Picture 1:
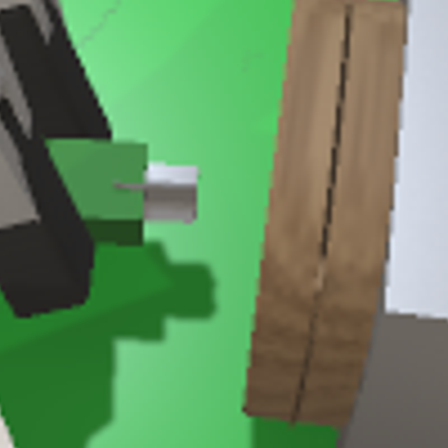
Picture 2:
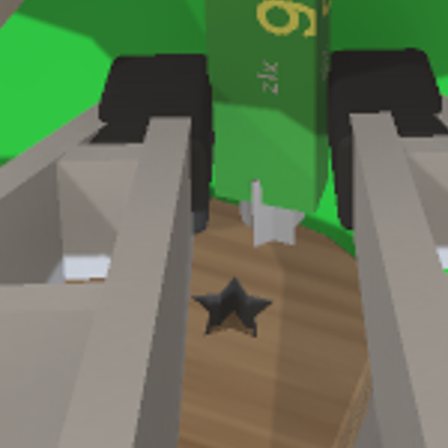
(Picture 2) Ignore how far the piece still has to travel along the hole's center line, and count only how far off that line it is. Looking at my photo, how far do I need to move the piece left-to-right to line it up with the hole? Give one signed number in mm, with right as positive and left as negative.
-3 mm

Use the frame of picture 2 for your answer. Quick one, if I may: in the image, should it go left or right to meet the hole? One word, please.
left

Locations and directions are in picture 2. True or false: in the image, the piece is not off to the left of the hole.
True

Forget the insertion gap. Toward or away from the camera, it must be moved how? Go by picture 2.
Toward the camera

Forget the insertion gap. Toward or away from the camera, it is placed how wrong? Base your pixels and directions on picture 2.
Too far away from the camera

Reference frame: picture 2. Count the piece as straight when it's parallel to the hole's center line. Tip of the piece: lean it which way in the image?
Left

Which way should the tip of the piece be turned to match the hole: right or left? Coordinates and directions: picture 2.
Left
